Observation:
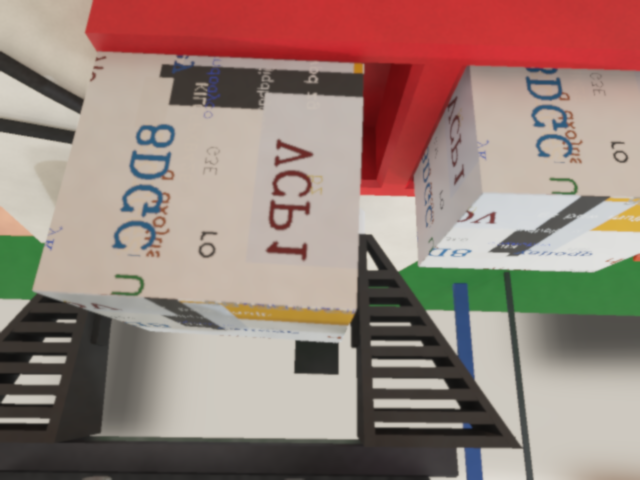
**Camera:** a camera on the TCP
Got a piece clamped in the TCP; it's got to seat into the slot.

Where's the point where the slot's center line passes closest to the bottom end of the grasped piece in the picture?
[287, 140]
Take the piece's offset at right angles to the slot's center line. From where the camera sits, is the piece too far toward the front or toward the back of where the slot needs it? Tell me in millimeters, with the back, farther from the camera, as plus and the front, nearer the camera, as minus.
-3.0 mm
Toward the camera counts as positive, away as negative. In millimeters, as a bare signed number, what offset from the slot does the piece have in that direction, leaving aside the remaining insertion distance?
3.0
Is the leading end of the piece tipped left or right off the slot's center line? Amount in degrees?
Right, 1.8 degrees
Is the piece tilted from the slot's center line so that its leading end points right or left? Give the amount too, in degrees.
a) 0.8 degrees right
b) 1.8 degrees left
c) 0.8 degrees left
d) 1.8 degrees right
d
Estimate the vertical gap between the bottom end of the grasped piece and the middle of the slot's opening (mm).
1.0 mm
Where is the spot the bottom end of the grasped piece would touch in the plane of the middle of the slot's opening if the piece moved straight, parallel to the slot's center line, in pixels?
[250, 127]
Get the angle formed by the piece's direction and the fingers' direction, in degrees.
2.9 degrees
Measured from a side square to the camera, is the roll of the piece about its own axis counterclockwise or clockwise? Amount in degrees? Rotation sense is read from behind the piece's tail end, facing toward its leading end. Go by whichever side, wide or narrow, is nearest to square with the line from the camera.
Counterclockwise, 12.4 degrees
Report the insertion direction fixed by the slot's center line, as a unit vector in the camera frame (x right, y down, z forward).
[0.03, -0.95, 0.32]
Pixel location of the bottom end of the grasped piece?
[250, 131]
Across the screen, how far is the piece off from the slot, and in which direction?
10.4 mm to the left
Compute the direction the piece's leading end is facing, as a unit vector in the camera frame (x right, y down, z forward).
[0.06, -0.94, 0.32]
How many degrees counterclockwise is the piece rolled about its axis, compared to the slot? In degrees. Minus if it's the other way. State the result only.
0.9
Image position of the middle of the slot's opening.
[287, 137]
